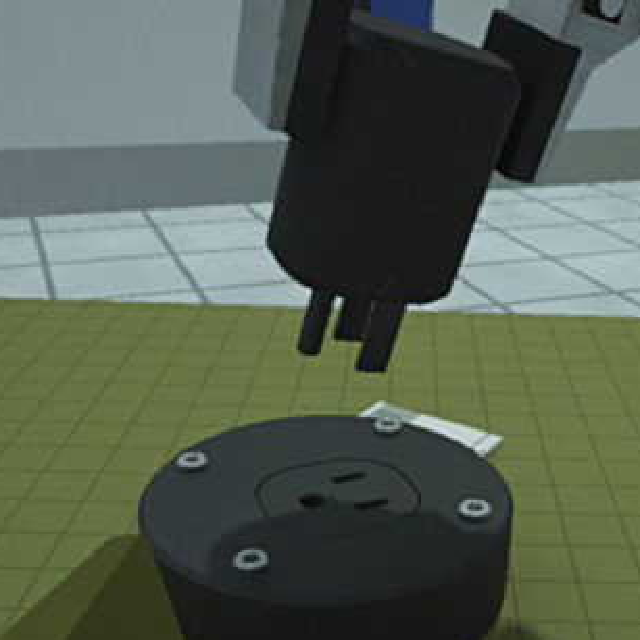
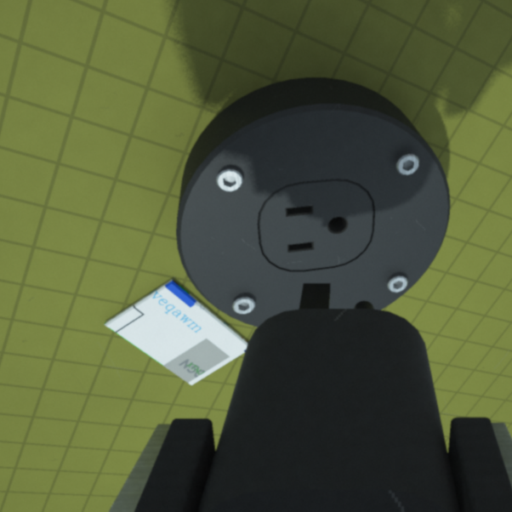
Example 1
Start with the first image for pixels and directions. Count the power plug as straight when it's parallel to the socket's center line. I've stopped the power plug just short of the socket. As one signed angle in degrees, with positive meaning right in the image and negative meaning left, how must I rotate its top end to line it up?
-15.3°
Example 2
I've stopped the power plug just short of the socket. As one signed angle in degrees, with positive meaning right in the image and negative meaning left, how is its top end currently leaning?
15.3°
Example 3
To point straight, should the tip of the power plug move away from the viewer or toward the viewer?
toward
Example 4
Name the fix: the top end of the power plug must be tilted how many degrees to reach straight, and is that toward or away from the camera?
4.8 degrees away from the camera
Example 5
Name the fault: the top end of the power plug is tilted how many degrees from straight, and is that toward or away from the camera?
4.8 degrees toward the camera
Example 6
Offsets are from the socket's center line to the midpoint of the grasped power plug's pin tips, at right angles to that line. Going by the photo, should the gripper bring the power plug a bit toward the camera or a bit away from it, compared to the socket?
A bit toward the camera, 1.0 mm.
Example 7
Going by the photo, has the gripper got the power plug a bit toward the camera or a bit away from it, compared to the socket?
A bit away from the camera, 1.0 mm.
